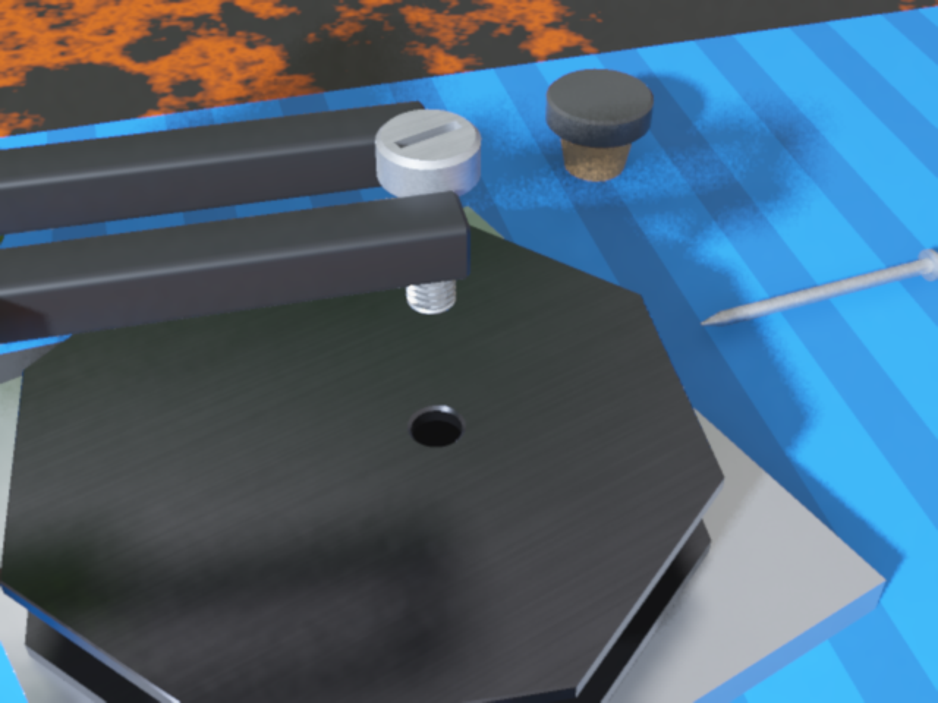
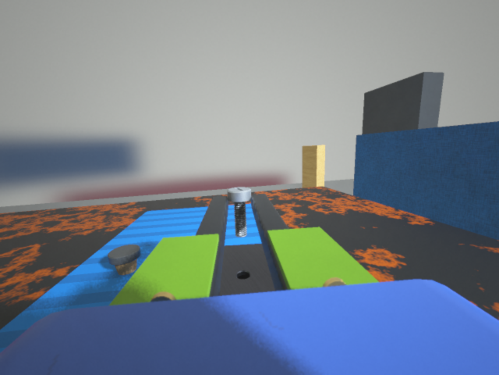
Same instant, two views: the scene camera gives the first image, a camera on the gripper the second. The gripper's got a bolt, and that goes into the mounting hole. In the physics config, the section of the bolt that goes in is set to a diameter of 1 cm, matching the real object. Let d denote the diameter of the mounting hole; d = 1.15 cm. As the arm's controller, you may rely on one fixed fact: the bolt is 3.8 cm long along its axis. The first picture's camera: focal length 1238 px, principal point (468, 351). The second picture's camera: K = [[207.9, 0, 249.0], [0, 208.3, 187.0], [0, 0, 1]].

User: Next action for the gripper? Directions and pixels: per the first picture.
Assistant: It's lined up and straight, so push it straight in.
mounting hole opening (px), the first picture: (436, 426)
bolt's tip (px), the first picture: (431, 298)
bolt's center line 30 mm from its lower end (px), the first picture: (429, 174)
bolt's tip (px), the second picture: (241, 235)
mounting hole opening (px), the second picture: (243, 274)
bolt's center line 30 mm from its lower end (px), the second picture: (239, 199)
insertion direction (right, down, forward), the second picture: [0.04, 0.98, 0.19]
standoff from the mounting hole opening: 36.5 mm
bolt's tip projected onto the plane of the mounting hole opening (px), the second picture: (243, 275)
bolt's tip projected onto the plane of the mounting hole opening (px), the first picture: (434, 426)
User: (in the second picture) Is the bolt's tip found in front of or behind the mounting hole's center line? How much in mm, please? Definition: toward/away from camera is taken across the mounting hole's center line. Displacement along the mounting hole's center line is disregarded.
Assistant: in front, 0.5 mm
